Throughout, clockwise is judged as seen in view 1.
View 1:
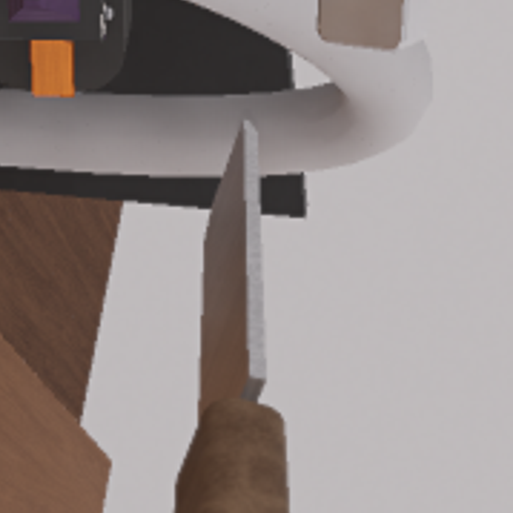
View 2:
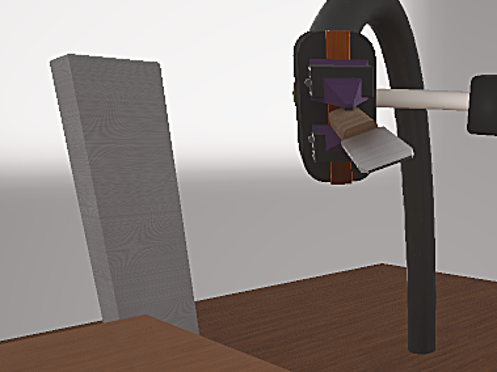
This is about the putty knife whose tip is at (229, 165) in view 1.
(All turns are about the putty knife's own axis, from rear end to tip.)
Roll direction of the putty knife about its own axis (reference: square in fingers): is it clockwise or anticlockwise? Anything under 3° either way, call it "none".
clockwise
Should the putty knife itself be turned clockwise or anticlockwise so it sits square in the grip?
anticlockwise
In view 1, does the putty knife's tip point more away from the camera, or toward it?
away
